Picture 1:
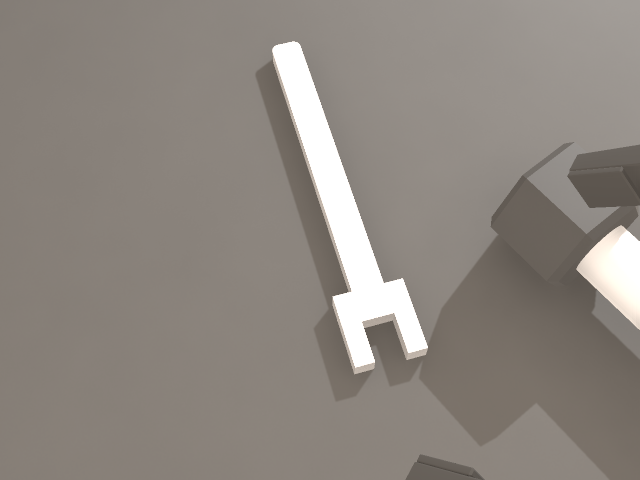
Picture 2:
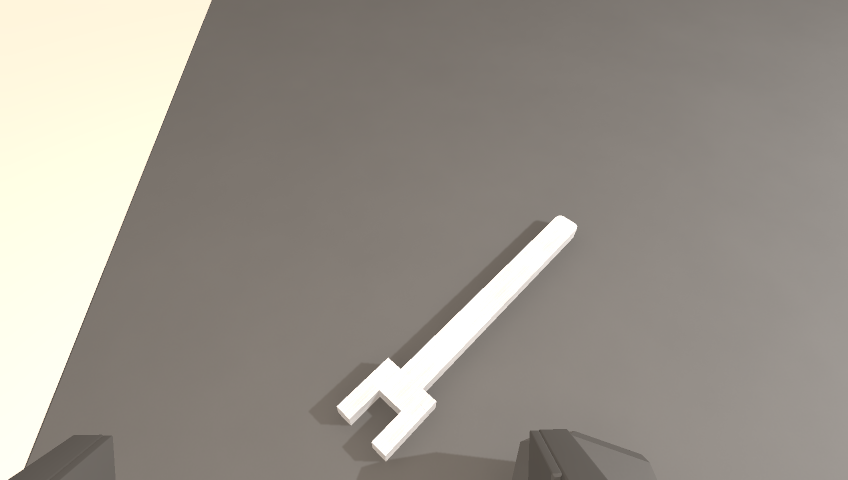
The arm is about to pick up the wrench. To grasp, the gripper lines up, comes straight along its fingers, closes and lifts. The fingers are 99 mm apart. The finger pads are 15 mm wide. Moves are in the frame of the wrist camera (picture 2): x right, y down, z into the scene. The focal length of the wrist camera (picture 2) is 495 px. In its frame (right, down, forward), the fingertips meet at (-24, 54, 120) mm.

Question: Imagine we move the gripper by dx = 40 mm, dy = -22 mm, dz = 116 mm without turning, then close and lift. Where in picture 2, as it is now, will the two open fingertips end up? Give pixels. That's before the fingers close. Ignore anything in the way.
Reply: (354, 306) and (561, 306)

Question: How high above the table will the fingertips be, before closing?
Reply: 12 mm

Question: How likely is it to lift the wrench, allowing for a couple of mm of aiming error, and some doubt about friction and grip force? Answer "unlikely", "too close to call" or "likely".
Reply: unlikely
